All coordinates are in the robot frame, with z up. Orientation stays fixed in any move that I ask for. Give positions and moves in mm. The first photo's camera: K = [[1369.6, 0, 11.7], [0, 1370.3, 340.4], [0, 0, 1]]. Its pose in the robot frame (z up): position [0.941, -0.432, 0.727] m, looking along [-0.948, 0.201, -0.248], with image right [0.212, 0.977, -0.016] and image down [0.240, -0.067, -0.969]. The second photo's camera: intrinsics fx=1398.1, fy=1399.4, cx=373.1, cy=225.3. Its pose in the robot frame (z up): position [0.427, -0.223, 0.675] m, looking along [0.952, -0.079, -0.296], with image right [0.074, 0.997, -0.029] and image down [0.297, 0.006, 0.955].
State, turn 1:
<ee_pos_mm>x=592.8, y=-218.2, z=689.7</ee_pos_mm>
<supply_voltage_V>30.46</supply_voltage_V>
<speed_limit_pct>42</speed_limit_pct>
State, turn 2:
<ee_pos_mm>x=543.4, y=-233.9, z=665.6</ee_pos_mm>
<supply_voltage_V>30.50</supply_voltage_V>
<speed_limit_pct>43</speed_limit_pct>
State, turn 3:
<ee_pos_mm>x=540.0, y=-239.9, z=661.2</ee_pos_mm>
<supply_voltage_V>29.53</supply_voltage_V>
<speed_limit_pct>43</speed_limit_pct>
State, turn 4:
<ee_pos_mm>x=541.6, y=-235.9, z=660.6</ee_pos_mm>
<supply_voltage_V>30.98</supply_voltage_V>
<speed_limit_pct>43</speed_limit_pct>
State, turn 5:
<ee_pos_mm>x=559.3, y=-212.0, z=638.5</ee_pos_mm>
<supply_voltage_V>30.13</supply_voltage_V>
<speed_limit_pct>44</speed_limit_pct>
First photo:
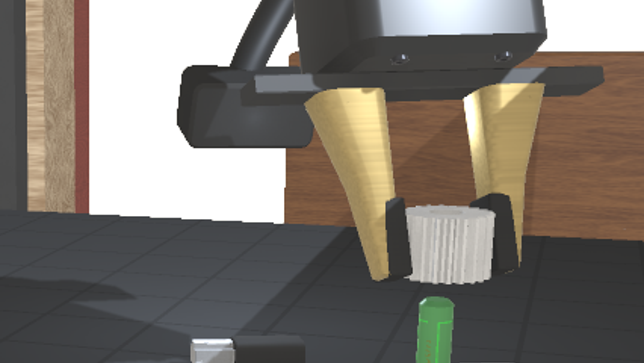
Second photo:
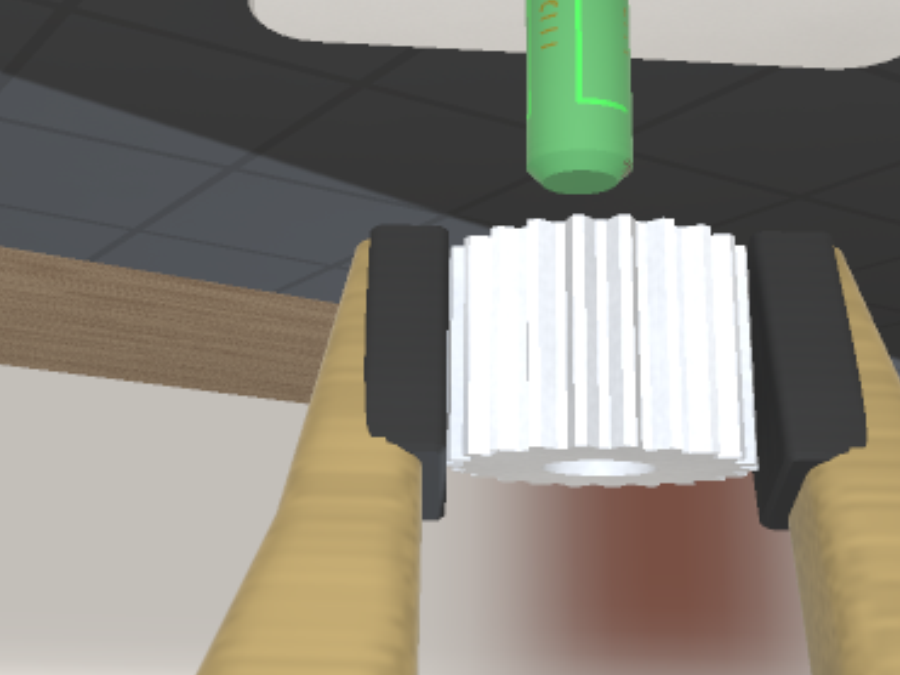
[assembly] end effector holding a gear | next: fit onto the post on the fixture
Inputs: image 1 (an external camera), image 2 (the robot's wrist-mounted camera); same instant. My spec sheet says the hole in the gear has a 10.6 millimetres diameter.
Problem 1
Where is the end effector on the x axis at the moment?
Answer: 559.3
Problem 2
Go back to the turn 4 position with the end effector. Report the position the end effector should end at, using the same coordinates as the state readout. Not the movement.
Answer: x=541.6, y=-235.9, z=660.6
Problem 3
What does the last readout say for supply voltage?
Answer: 30.13 V
